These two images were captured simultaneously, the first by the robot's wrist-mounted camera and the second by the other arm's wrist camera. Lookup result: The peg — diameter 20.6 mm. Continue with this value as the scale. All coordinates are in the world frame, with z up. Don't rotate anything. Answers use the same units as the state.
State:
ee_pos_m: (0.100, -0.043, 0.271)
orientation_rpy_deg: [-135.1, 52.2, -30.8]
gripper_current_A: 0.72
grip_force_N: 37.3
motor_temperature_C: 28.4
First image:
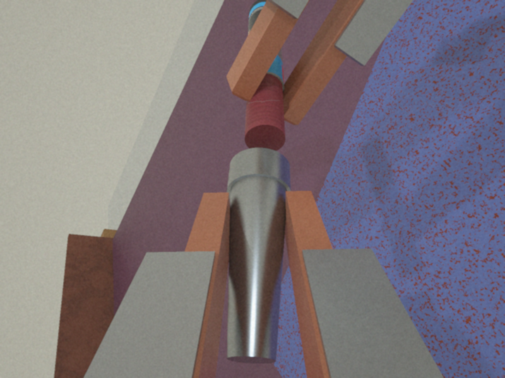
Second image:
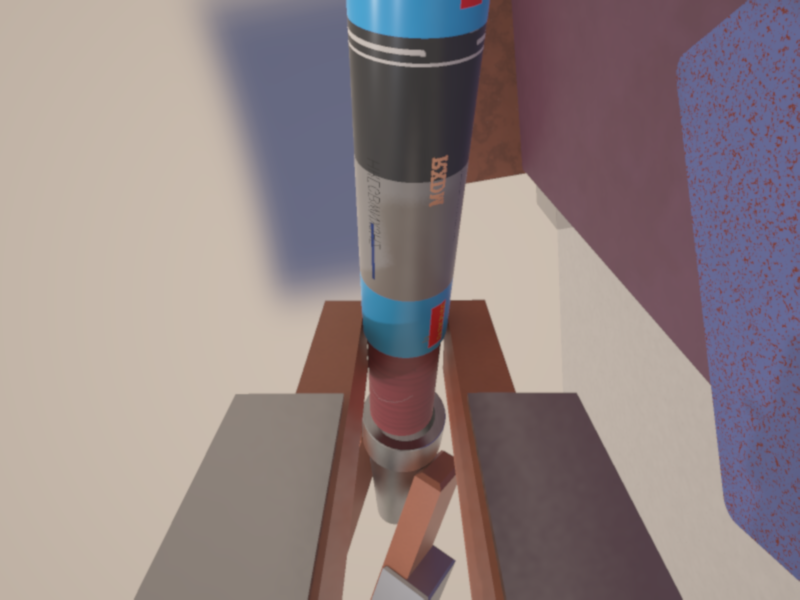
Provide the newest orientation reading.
[-135.1, 52.2, -30.8]
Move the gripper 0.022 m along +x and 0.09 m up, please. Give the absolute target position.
(0.122, -0.043, 0.361)
